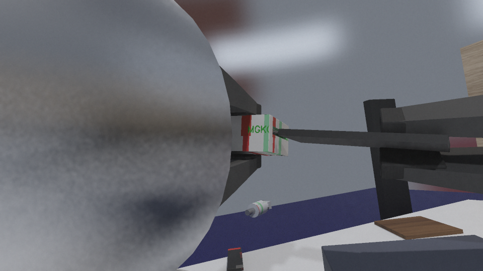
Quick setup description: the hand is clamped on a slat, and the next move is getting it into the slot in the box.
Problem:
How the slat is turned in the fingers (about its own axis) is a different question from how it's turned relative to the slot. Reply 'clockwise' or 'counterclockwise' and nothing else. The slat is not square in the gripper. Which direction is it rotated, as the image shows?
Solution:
clockwise
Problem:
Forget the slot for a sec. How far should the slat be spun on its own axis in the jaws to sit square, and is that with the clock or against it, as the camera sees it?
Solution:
31 degrees against the clock
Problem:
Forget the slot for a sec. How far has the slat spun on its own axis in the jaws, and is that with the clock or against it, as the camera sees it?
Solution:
31 degrees with the clock
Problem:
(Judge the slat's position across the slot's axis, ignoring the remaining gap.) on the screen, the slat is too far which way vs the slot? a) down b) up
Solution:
a
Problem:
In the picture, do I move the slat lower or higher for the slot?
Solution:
Move it higher in the picture.
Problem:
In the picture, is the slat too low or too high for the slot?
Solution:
It's too low in the picture.
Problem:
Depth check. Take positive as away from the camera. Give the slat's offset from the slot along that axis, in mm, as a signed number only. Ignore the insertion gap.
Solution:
+4.8
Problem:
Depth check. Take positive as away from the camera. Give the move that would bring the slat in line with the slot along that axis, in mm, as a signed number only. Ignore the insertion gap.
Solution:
-4.8
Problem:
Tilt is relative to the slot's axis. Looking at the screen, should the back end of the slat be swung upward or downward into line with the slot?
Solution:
upward
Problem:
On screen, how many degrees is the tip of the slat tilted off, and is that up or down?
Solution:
3°, up
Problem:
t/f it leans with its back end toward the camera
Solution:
true
